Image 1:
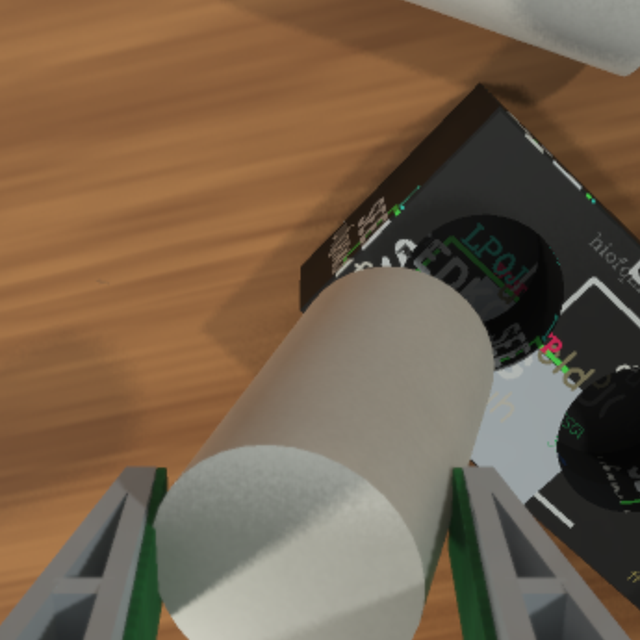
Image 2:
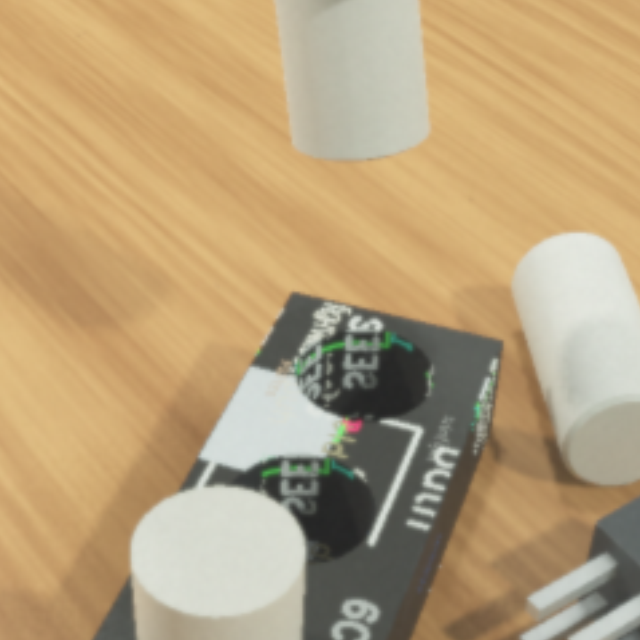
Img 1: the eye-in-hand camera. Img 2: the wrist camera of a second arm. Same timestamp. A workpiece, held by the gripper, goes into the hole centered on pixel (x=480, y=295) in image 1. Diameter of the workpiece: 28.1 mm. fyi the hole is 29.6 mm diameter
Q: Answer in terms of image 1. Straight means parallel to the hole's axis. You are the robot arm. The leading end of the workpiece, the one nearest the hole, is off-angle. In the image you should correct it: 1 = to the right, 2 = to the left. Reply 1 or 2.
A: 2
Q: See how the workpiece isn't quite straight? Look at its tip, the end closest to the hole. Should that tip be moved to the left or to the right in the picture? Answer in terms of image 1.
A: Left
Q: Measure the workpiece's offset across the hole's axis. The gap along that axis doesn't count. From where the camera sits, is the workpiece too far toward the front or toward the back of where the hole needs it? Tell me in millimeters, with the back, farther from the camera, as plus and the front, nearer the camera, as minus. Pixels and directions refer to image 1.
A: -11 mm
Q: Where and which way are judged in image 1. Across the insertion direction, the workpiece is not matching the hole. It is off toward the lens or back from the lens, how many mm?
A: Toward the lens, 11 mm.
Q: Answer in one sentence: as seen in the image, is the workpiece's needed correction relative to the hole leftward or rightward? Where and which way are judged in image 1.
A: Its needed correction is rightward.
